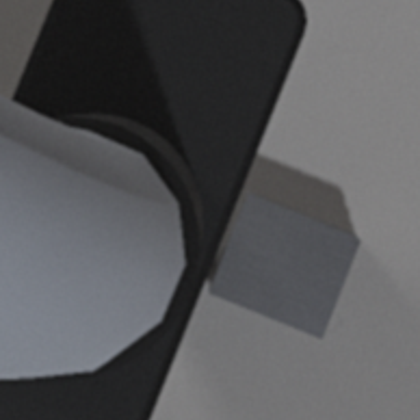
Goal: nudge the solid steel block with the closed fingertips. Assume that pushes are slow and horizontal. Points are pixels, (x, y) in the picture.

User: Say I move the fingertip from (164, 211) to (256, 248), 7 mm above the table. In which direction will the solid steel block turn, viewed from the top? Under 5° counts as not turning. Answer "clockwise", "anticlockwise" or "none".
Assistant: none
